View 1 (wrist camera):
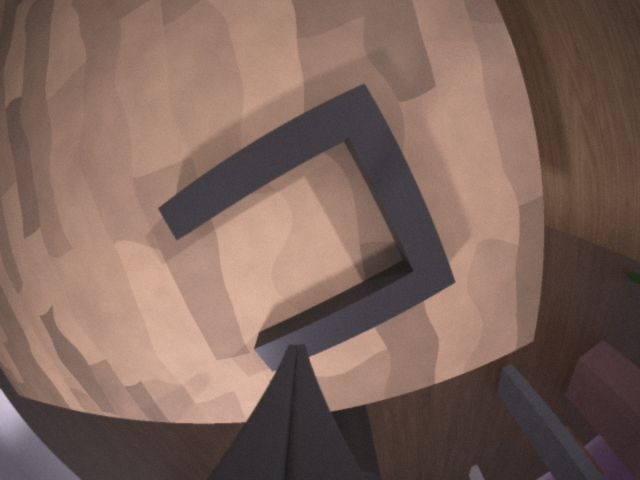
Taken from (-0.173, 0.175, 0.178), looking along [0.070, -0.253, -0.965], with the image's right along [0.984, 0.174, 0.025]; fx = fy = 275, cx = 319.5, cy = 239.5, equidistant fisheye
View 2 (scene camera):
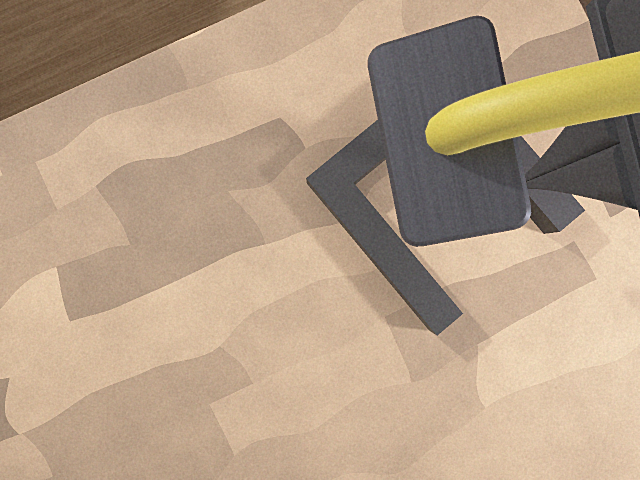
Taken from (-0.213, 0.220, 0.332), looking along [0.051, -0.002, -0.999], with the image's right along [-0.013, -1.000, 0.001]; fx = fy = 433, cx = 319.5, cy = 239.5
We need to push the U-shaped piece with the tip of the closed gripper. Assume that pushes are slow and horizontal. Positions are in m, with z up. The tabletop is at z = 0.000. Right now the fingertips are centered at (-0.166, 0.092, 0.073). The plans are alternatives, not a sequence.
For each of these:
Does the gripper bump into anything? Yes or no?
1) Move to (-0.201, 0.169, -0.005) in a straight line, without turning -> Yes
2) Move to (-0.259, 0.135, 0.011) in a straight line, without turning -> Yes
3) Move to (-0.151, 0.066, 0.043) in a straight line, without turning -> No
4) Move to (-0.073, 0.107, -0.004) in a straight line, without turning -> Yes
